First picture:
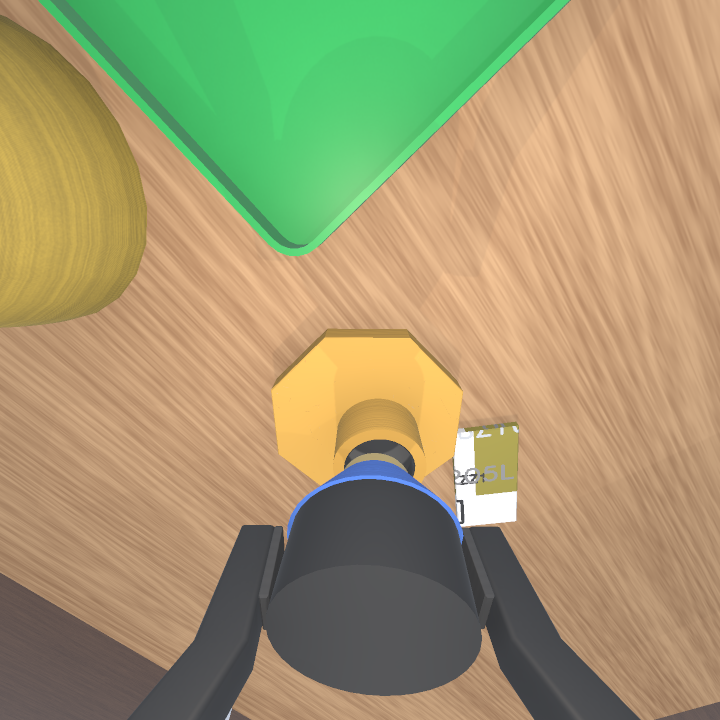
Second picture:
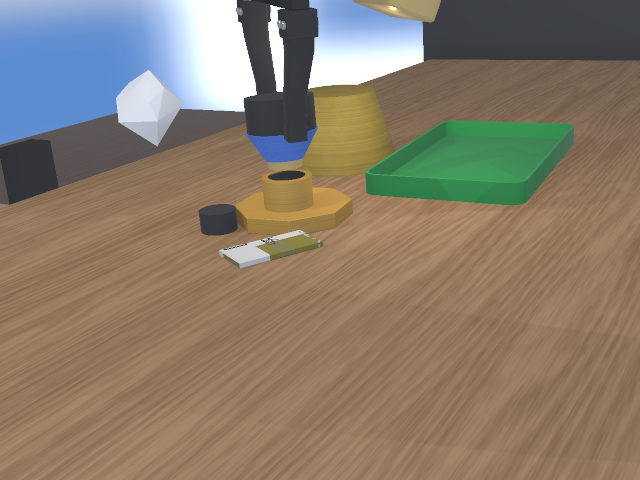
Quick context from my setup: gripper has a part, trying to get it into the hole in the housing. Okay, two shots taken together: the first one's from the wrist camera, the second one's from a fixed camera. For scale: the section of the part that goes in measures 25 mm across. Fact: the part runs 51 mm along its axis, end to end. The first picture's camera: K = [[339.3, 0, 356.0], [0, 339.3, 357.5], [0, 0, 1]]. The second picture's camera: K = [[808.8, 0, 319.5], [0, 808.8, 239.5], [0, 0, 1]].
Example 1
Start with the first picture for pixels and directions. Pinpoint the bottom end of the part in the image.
x=375, y=479
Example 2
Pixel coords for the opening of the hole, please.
x=379, y=468
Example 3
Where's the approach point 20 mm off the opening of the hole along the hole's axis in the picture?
x=382, y=510
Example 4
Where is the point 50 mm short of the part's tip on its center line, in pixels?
x=371, y=632
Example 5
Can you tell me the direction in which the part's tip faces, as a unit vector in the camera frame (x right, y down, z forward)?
[0.07, -0.39, 0.92]
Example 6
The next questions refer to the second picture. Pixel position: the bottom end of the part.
x=285, y=167
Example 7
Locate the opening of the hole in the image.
x=286, y=175
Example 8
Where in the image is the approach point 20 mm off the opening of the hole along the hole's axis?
x=284, y=148
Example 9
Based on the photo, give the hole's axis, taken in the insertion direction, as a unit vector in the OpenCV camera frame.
[0.07, 0.94, 0.33]
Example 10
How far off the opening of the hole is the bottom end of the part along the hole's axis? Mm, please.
5.9 mm
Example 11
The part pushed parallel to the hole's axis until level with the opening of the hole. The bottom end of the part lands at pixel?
x=286, y=174
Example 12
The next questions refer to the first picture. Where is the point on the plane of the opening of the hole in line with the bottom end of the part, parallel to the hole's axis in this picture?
x=375, y=467
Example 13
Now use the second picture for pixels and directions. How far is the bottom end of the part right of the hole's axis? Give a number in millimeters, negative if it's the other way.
-0.3
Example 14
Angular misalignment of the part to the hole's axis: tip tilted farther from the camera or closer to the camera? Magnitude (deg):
closer, 3 degrees
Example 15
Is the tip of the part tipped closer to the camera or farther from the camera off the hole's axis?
closer
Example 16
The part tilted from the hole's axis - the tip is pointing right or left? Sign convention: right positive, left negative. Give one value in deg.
1
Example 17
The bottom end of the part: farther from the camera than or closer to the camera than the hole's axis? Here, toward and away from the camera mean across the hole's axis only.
farther
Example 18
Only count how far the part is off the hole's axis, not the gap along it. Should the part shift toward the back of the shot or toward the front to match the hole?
Toward the front
